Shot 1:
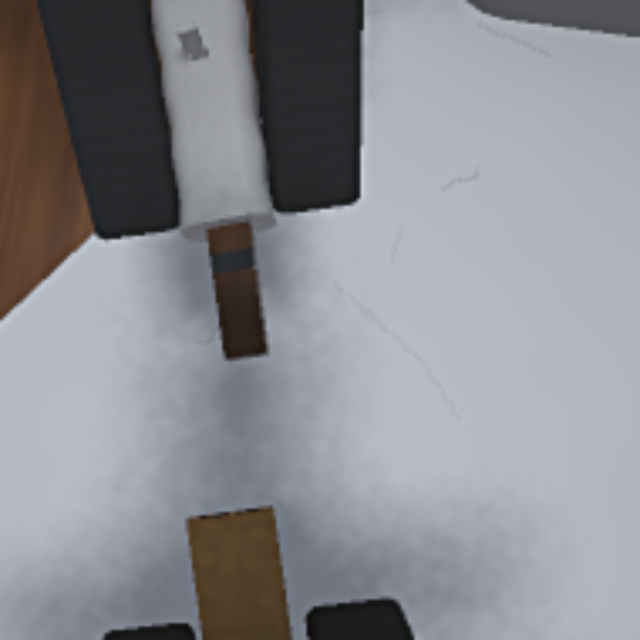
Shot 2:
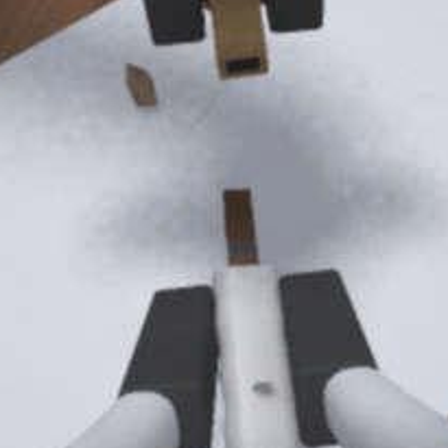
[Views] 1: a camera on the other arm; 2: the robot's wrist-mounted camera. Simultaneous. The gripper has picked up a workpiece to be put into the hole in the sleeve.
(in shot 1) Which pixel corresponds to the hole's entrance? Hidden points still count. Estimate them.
(230, 513)
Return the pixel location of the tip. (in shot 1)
(247, 357)
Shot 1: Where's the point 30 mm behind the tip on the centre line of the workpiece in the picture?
(211, 97)
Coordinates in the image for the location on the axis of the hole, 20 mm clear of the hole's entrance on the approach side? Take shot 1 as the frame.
(202, 314)
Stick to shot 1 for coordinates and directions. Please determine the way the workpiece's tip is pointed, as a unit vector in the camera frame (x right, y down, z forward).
[0.14, 0.99, 0.00]
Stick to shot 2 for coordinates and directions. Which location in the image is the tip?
(235, 192)
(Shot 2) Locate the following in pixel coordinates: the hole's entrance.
(243, 65)
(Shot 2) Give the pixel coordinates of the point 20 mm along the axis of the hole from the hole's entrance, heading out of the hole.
(256, 170)
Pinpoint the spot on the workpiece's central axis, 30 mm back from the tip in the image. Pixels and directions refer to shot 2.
(254, 370)
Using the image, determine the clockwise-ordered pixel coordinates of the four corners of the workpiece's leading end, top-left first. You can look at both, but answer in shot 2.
(222, 189), (250, 188), (248, 195), (221, 197)
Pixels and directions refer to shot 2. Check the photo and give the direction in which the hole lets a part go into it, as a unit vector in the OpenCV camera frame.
[-0.09, -0.88, 0.47]
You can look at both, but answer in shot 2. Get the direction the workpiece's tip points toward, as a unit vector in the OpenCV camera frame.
[-0.09, -0.88, 0.47]
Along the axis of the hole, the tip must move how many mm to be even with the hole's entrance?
16.7 mm
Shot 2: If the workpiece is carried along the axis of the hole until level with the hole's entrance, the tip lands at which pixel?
(227, 113)
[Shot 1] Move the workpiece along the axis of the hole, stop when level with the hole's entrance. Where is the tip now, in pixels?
(267, 501)
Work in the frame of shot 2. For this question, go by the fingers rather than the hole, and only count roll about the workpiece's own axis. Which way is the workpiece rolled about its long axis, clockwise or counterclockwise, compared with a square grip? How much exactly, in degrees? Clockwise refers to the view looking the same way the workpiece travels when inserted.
Can't tell exactly from this view: probably between 31° clockwise and 2° clockwise. A closer look or another angle would help.
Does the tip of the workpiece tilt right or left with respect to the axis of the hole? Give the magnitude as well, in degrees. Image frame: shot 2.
0°
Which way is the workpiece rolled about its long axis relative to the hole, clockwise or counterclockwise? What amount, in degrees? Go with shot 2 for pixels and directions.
Can't tell exactly from this view: probably between 15° clockwise and 14° counterclockwise. A closer look or another angle would help.
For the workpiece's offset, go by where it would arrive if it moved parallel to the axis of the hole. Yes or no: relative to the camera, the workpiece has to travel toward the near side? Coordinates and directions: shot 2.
Yes
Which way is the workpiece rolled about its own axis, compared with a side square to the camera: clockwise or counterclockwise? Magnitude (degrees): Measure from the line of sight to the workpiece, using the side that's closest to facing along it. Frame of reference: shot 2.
Unclear from this view: somewhere between 18° clockwise and 10° counterclockwise. I'd look again from closer, or from another side.
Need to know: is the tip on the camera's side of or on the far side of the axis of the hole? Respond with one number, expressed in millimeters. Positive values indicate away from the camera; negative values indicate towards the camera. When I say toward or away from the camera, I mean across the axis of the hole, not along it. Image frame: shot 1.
13.9
